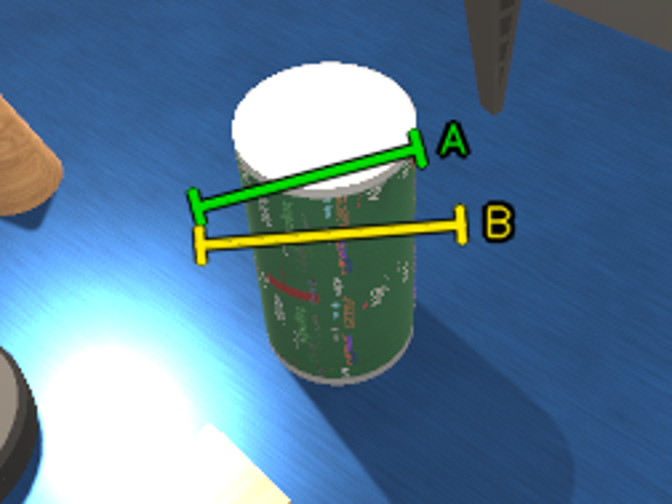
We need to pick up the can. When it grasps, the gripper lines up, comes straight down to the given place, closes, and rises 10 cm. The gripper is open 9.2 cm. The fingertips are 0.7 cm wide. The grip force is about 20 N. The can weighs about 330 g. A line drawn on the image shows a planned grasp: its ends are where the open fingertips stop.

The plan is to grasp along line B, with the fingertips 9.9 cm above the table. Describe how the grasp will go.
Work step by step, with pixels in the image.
Open fingertips: [200, 245] and [461, 224]
Way in: clear.
The fingers overlap it by 2.3 cm from their tips.
They meet a corner or a slope.
That's too steep for friction to hold.
Answer: It slips out as the fingers close.
